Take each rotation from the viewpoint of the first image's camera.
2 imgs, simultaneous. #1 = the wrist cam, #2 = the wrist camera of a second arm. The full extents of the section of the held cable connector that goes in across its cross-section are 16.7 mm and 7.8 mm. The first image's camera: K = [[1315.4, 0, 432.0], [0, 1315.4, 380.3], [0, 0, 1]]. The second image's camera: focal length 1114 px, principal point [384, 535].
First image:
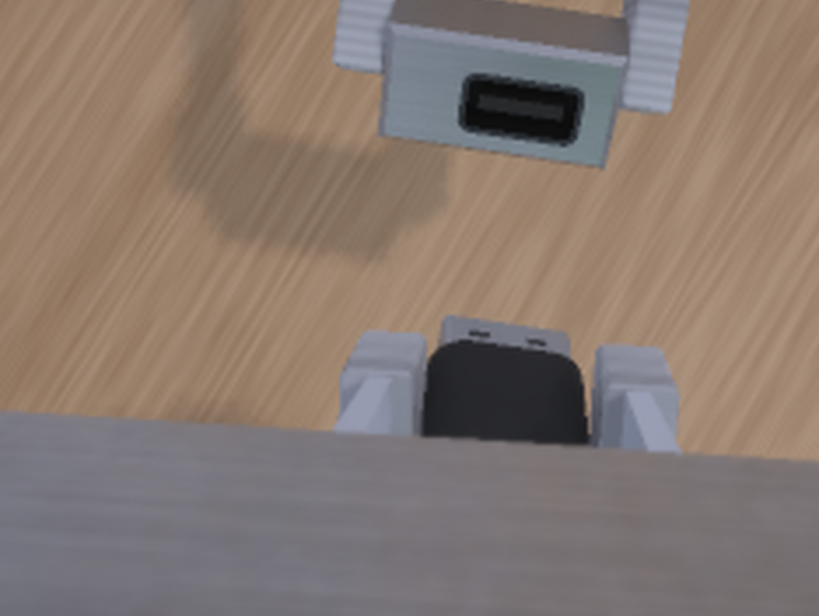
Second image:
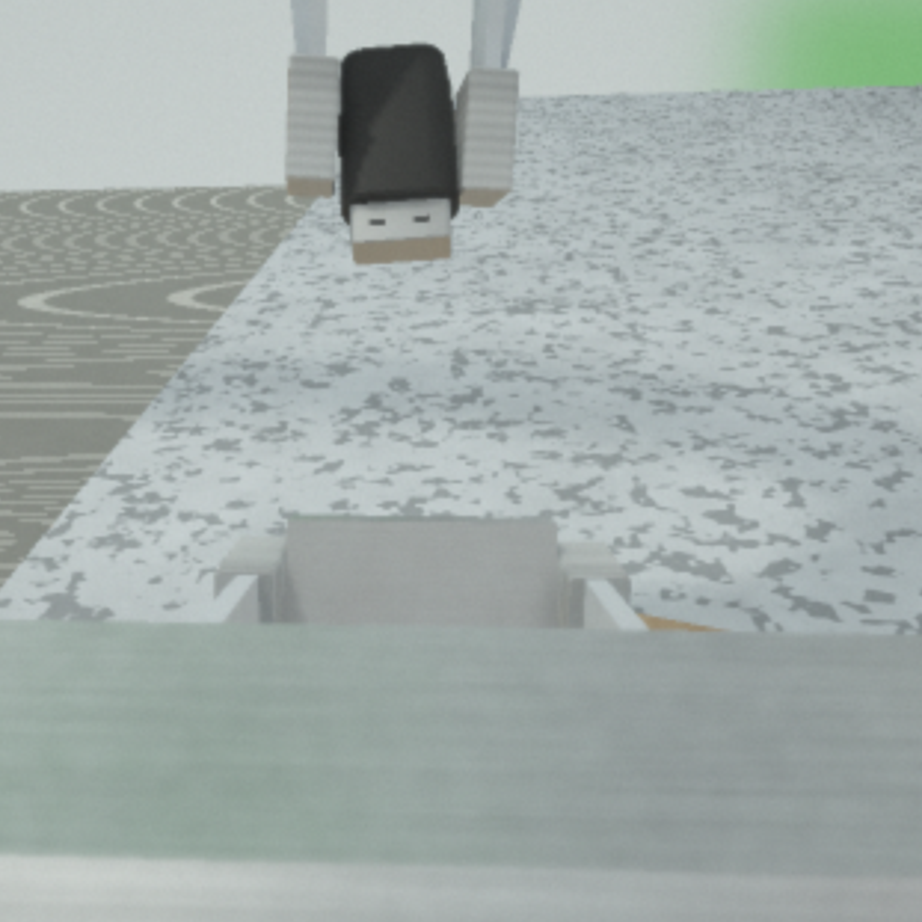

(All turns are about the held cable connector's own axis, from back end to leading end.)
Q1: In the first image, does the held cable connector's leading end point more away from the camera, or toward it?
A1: Away
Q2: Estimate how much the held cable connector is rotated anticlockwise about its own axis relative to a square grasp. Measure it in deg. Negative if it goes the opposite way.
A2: -9
